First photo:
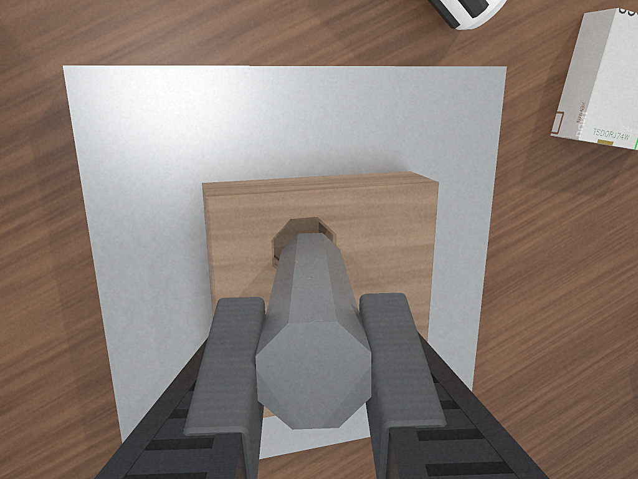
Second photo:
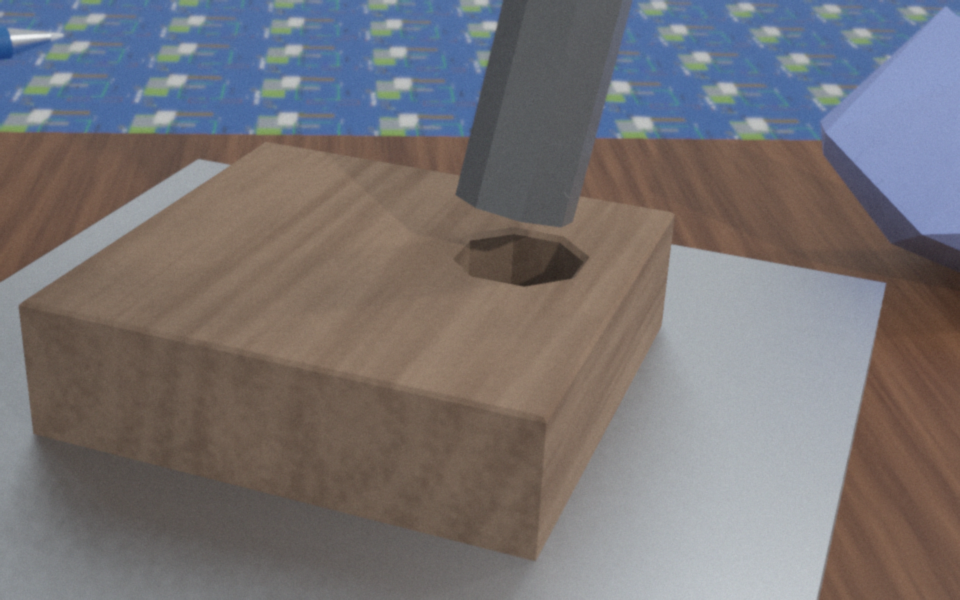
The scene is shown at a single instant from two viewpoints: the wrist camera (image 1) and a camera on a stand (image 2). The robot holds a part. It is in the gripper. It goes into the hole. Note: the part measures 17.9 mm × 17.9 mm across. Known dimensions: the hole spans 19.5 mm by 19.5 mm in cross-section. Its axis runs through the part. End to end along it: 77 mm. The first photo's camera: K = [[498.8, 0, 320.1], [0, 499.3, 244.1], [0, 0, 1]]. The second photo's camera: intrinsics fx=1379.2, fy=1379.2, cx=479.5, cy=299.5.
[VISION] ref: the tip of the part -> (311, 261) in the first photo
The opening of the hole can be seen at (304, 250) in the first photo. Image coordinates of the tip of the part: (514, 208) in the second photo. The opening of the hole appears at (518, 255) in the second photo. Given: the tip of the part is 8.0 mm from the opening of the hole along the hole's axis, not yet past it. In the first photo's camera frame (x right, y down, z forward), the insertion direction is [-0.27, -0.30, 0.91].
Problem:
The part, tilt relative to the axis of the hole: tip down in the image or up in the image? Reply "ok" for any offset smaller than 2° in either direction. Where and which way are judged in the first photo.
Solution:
Down
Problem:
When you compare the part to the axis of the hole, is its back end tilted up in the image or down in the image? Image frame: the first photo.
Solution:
Up
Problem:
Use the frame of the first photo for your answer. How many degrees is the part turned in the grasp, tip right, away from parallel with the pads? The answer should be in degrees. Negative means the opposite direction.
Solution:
0
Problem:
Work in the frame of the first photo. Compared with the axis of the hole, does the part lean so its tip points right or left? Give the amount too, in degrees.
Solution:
Right, 14°
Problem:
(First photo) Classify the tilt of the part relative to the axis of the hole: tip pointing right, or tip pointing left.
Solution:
Right
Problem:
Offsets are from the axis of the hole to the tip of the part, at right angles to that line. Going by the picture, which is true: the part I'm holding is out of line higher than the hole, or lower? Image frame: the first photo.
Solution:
lower
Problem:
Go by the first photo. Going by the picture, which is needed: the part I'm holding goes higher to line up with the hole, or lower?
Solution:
higher
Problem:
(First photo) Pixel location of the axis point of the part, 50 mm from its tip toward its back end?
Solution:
(312, 318)
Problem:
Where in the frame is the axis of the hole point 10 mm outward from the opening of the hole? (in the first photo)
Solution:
(312, 260)
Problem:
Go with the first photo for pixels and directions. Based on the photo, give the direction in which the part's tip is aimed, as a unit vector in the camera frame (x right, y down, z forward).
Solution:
[-0.02, -0.20, 0.98]
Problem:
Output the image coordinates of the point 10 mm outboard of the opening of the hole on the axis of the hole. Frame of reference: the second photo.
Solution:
(522, 197)
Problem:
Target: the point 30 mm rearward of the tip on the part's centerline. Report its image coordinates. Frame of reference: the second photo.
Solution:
(562, 21)
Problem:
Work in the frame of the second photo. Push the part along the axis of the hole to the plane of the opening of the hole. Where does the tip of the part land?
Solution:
(511, 254)
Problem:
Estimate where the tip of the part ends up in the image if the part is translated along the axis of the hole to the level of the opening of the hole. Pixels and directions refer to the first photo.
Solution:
(304, 253)
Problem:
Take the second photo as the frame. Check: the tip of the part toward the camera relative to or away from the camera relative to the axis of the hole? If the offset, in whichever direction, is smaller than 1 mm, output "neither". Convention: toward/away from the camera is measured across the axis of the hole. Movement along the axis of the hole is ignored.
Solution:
neither
